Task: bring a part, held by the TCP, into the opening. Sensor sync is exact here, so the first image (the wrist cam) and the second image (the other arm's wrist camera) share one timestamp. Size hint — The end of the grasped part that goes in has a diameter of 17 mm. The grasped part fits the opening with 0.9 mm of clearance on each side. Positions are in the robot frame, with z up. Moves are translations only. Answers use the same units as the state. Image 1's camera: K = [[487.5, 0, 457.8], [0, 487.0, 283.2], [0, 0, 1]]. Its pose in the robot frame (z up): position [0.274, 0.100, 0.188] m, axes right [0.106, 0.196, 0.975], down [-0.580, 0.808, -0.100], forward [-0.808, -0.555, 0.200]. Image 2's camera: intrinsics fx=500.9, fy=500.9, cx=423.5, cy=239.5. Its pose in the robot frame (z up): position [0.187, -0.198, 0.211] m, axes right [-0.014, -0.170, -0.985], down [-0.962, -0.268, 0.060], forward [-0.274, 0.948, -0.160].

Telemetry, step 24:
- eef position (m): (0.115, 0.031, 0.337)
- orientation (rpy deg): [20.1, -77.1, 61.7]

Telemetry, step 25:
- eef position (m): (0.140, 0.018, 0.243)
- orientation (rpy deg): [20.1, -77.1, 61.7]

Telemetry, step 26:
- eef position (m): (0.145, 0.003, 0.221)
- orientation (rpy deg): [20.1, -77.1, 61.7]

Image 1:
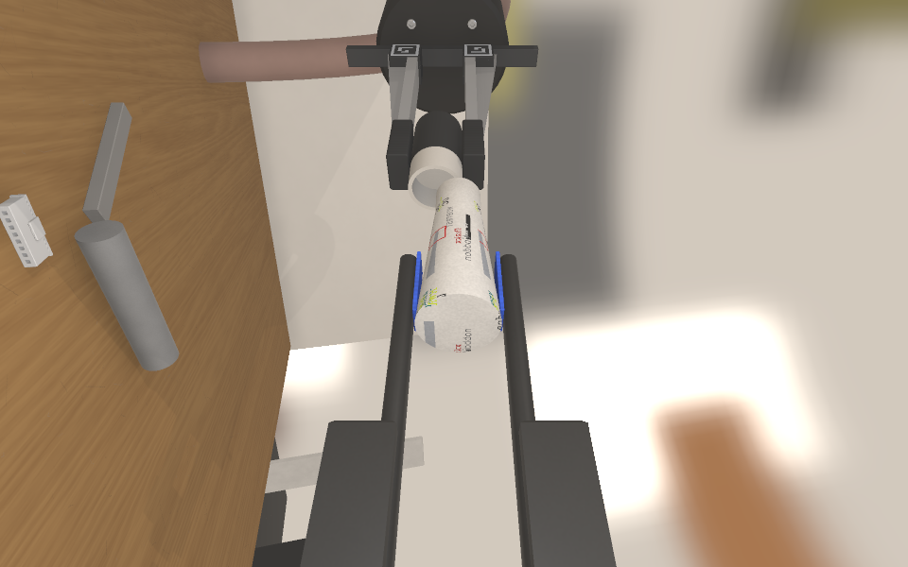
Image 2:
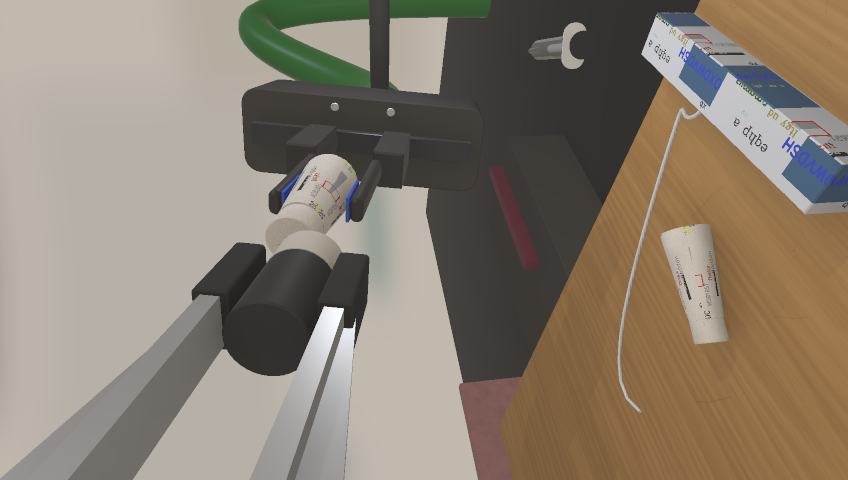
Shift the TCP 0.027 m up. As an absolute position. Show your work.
Now at (0.145, 0.003, 0.221)
Move by (0.000, 0.000, 0.027)
x: 0.145 + 0.000 = 0.145
y: 0.003 + 0.000 = 0.003
z: 0.221 + 0.027 = 0.248
So: (0.145, 0.003, 0.248)
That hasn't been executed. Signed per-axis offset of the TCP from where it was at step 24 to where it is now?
(0.030, -0.028, -0.116)
